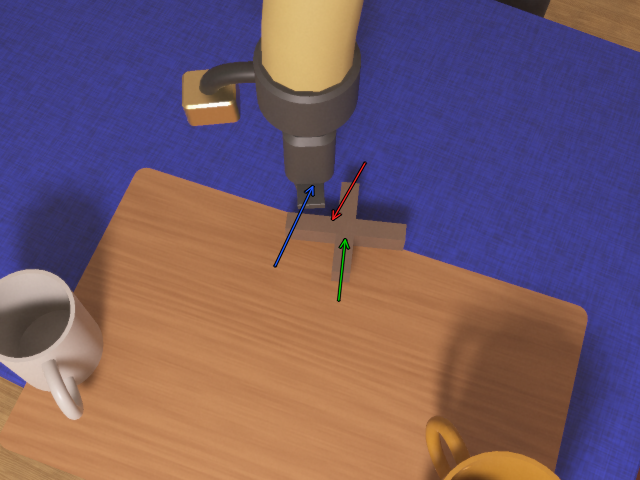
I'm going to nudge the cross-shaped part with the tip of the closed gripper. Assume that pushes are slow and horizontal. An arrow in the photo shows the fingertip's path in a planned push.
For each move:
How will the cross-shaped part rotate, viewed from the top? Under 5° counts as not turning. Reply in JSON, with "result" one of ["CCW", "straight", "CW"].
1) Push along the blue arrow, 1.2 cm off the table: {"result": "CW"}
